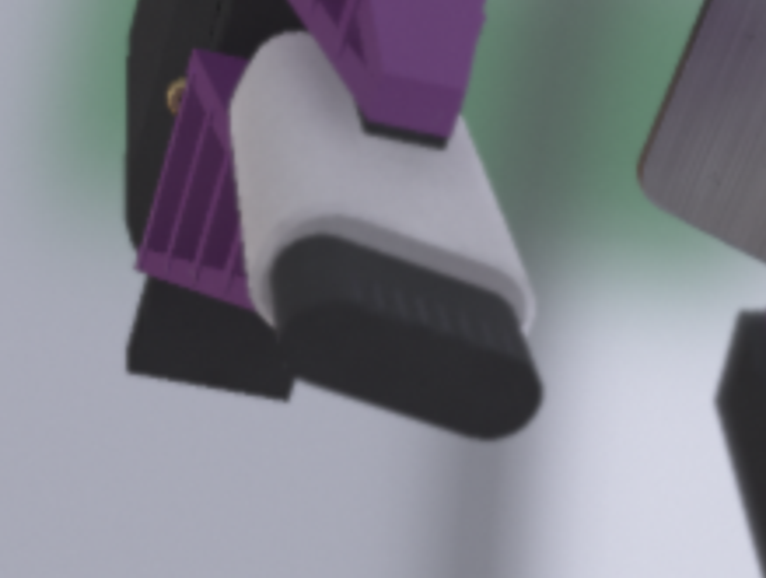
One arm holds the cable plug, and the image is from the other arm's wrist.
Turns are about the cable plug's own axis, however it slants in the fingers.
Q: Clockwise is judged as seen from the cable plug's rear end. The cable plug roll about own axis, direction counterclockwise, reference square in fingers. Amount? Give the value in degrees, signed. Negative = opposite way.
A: 9
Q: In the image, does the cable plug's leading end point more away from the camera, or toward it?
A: Toward
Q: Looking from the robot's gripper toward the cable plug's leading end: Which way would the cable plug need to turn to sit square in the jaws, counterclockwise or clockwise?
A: Clockwise
